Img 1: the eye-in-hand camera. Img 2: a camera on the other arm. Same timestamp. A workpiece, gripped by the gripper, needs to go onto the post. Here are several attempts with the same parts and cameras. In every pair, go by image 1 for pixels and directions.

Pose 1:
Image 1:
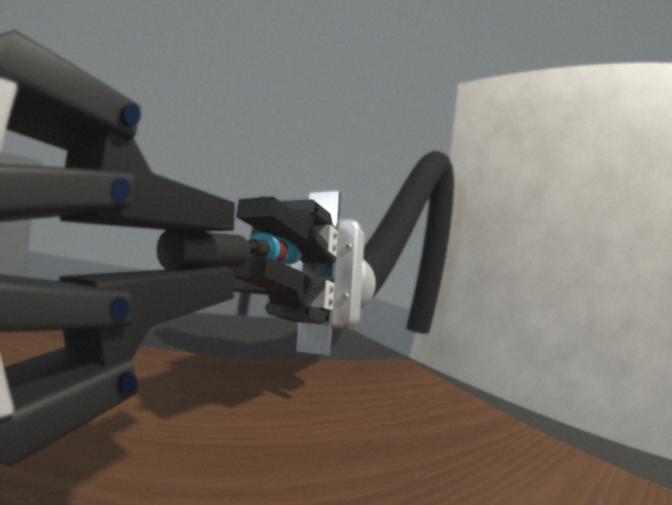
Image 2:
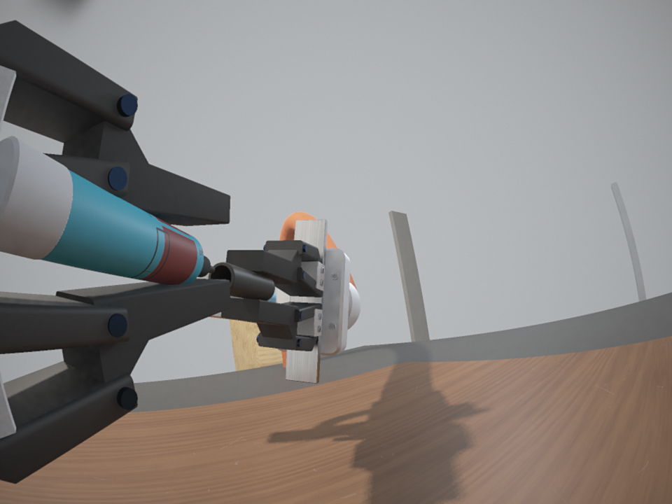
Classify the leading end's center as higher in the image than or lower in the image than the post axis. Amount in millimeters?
2.1 mm lower
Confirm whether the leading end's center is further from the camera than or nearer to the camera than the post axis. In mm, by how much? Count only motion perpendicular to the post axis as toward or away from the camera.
0.6 mm further
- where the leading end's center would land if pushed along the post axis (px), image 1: [243, 251]

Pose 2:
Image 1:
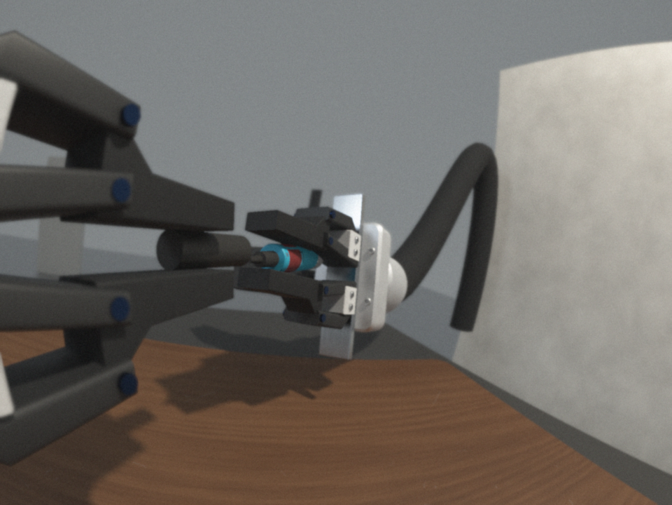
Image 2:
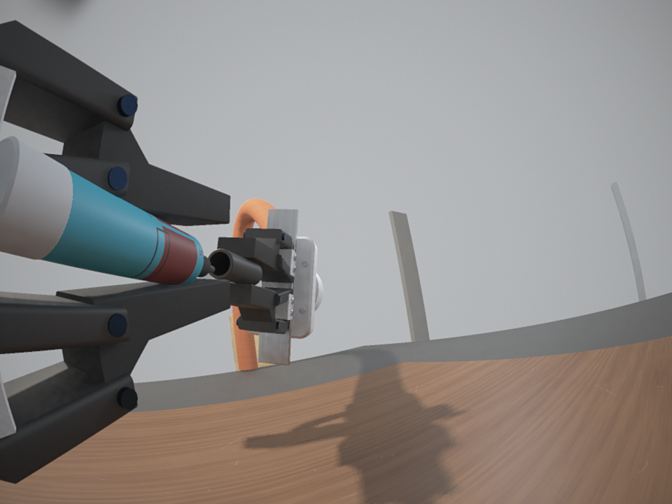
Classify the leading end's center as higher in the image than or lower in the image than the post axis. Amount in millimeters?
3.6 mm higher
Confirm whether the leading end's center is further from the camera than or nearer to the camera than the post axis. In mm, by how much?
2.8 mm nearer
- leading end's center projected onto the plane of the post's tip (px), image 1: [254, 251]
